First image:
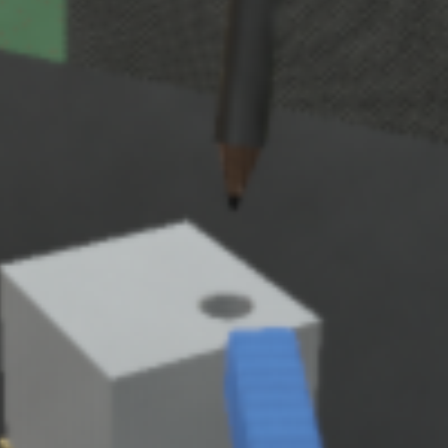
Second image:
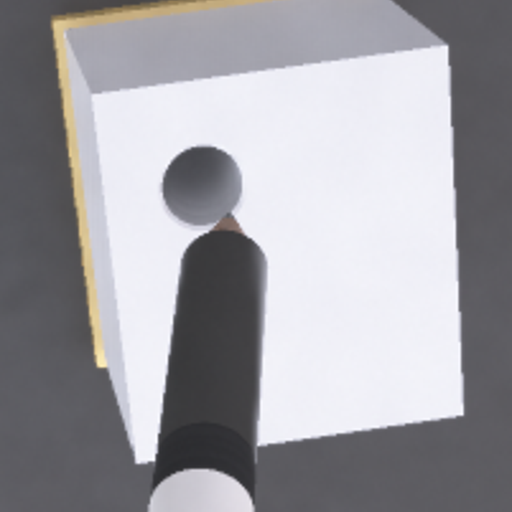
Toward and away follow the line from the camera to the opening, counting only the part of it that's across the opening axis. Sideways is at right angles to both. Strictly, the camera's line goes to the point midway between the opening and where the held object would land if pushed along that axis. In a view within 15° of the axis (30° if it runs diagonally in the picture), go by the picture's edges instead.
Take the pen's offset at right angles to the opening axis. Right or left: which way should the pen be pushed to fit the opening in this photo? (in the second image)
It should be pushed to the left.
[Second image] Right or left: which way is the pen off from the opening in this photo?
It's off to the right.
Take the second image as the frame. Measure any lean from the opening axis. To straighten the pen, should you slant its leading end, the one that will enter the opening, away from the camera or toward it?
away
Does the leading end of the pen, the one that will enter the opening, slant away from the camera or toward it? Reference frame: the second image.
toward
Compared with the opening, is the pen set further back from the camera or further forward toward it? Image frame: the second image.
Further forward
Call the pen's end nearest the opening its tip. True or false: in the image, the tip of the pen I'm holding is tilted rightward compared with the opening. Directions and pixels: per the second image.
True
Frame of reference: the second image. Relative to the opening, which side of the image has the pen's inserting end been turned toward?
Right
